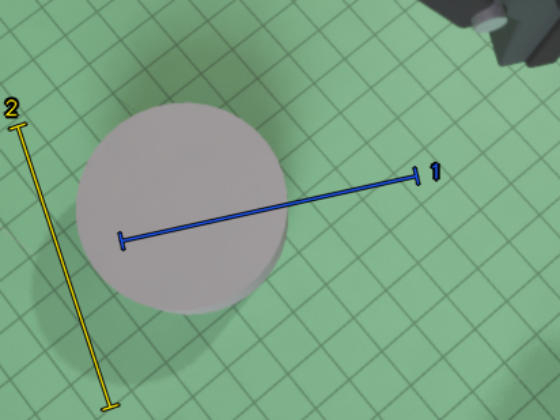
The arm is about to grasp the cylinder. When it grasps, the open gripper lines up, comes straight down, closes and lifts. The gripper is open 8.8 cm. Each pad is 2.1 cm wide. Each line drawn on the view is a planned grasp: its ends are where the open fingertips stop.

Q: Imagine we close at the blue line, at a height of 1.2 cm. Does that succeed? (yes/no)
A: no
